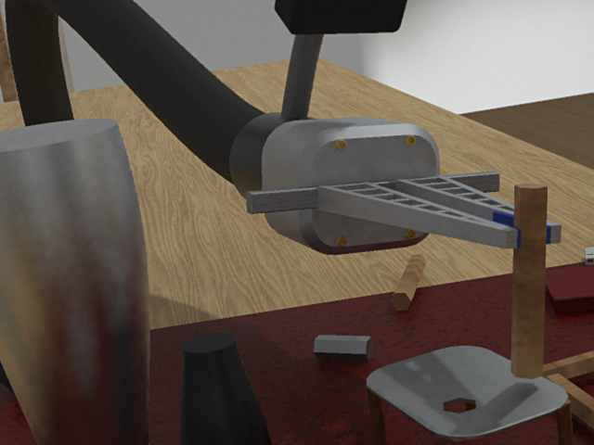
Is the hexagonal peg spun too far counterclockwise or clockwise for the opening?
Counterclockwise
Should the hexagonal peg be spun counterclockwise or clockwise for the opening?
Clockwise
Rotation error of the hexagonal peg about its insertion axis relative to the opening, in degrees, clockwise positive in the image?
-15
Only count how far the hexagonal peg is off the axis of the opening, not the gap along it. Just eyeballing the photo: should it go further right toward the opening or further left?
It should go further left.
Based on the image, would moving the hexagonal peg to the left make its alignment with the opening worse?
No
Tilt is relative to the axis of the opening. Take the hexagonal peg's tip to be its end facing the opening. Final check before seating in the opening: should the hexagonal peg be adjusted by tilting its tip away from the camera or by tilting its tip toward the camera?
It should be adjusted by tilting its tip 5° away from the camera.
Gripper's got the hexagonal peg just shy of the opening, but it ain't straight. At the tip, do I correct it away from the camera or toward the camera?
Away
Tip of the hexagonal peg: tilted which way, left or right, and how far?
6° to the left
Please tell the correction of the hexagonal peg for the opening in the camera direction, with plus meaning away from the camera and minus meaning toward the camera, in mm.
-13 mm
